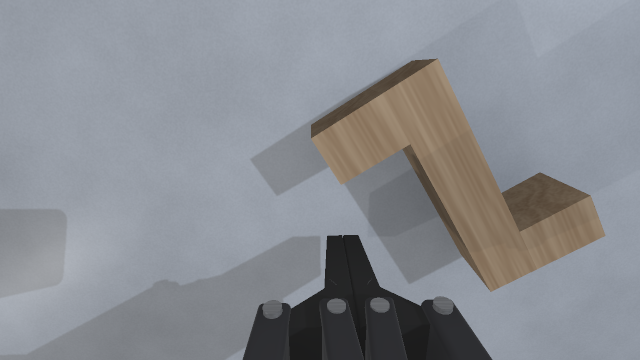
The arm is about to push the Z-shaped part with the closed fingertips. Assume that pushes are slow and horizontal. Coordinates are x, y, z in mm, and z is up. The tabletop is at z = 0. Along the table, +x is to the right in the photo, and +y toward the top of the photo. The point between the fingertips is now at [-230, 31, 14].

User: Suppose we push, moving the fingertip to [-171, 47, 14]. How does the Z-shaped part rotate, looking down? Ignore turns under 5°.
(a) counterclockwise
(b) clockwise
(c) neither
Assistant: a

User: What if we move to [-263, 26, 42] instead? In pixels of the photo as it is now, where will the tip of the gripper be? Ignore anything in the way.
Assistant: [233, 328]

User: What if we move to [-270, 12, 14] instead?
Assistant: [234, 303]
